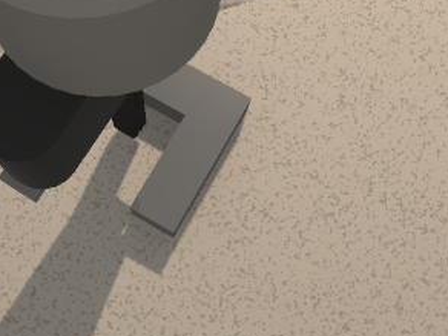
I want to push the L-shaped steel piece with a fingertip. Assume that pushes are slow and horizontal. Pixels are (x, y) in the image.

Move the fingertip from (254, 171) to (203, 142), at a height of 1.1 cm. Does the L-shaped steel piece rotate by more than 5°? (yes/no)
no
